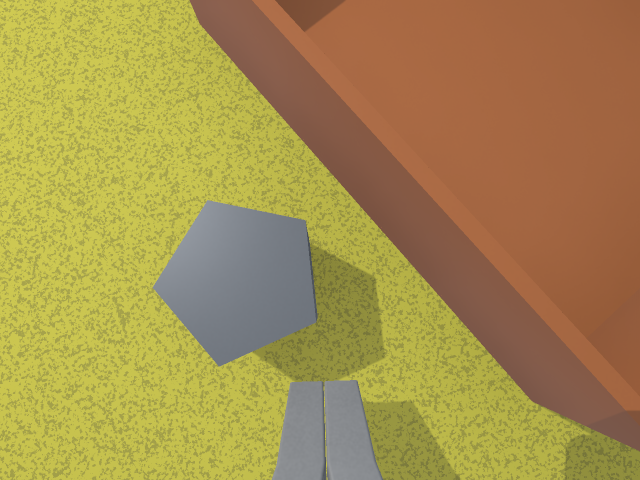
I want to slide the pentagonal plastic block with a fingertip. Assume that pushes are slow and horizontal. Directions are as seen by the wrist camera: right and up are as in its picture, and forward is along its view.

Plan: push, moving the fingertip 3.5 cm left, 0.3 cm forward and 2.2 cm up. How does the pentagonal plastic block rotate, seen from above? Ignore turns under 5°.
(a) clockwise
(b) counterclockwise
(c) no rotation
a
